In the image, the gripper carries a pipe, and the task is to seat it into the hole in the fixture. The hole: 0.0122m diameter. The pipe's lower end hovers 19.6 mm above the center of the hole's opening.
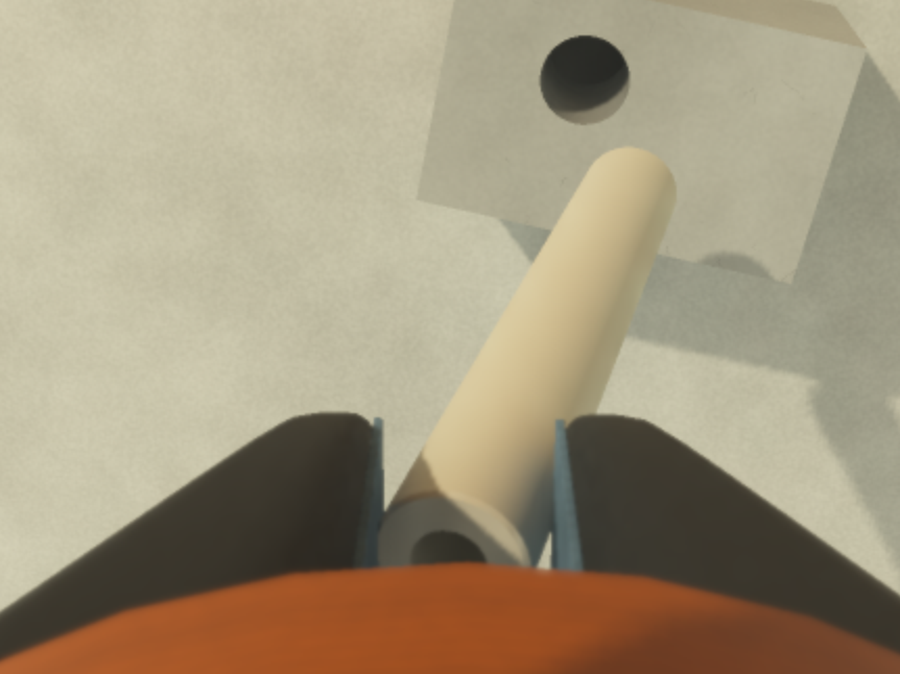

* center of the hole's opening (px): (584, 80)
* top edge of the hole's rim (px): (586, 35)
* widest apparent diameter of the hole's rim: 90 px
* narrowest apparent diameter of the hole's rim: 88 px
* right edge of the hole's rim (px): (629, 81)
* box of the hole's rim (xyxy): [540, 35, 629, 124]
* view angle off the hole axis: 13 degrees
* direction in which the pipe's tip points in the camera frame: [0.24, -0.42, 0.87]
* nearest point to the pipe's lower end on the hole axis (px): (580, 117)
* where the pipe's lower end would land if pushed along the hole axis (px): (629, 149)
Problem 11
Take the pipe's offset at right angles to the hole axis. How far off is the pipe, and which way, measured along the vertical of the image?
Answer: 9.4 mm toward the bottom
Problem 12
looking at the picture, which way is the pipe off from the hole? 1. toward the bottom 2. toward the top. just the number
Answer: 1
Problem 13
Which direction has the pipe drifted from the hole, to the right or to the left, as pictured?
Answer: It has drifted to the right.
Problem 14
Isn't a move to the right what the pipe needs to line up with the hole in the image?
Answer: No
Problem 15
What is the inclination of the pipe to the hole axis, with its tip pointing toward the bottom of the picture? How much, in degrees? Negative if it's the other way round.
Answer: -1
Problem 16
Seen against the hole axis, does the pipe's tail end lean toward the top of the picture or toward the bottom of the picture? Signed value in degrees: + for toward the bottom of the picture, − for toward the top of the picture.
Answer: 1
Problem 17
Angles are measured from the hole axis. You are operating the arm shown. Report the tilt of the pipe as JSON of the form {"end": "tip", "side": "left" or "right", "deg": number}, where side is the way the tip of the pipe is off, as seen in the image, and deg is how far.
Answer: {"end": "tip", "side": "right", "deg": 9}
